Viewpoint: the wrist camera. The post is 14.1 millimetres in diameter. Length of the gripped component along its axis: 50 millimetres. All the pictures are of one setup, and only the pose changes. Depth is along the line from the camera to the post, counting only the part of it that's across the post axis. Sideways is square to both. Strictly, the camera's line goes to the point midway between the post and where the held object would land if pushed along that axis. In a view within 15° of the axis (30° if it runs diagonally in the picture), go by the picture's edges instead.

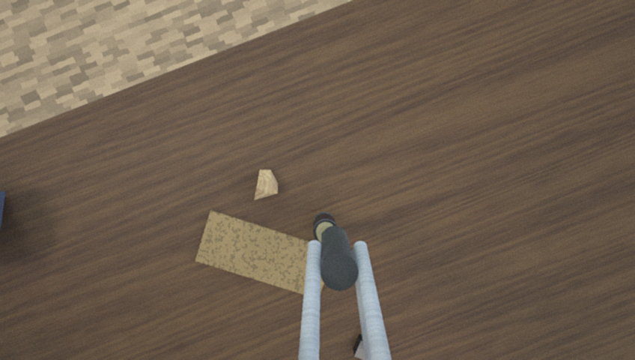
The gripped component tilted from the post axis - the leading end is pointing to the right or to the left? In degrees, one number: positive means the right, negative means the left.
+2.1

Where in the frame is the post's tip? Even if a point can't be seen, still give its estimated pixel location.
[326, 237]

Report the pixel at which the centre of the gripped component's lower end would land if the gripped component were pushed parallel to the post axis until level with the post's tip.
[334, 237]

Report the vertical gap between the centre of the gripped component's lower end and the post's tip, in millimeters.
1.3 mm

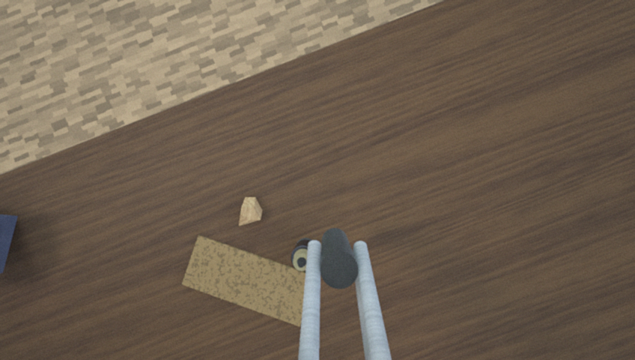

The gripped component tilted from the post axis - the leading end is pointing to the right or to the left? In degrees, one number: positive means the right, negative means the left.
-0.3

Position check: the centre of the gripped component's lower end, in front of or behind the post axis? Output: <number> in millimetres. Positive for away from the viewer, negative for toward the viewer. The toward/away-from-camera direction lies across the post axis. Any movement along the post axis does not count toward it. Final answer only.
-20.8

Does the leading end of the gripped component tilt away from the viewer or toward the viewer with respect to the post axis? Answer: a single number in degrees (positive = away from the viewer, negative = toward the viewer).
-2.0

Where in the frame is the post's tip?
[300, 264]

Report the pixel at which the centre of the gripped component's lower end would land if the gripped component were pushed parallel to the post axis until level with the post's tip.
[334, 238]

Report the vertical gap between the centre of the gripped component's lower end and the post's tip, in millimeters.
6.7 mm

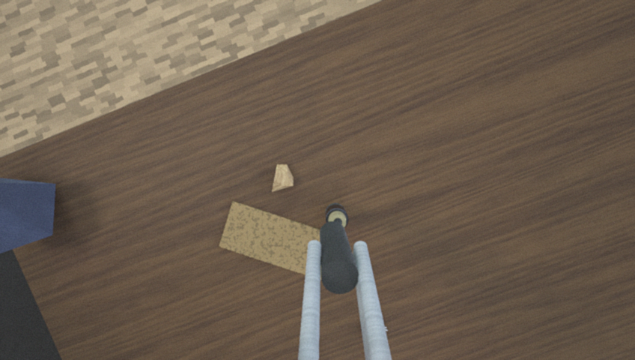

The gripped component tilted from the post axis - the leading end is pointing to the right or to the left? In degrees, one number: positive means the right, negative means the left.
-1.7

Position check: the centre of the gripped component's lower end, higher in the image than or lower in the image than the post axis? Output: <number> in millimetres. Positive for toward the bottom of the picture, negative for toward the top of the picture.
+1.2

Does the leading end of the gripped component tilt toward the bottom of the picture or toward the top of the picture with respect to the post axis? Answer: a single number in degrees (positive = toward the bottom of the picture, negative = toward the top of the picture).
-6.6

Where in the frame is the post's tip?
[338, 224]

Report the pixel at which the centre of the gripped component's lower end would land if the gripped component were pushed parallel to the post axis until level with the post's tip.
[331, 225]

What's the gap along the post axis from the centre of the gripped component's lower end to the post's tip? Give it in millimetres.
Can't tell exactly from nearly end-on: roughly 10 to 29 mm. A look from the side would help.

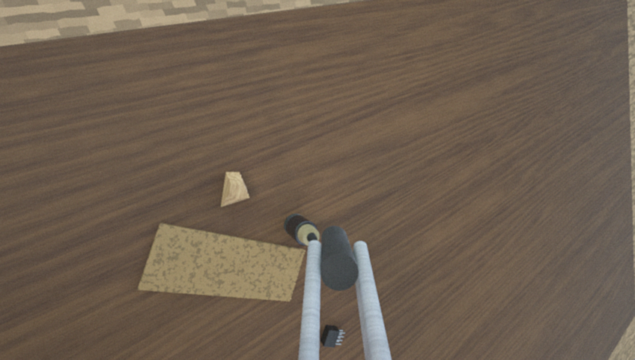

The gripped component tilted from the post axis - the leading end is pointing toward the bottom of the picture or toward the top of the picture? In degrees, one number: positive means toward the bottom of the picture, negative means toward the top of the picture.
-14.3

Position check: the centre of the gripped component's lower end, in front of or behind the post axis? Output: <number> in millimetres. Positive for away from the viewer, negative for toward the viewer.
+6.4

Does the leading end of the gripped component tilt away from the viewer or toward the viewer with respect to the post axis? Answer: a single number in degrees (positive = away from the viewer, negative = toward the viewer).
+21.7

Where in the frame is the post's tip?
[314, 239]

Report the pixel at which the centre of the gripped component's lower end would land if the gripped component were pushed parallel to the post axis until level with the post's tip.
[327, 234]

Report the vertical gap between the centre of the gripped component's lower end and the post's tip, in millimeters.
9.2 mm
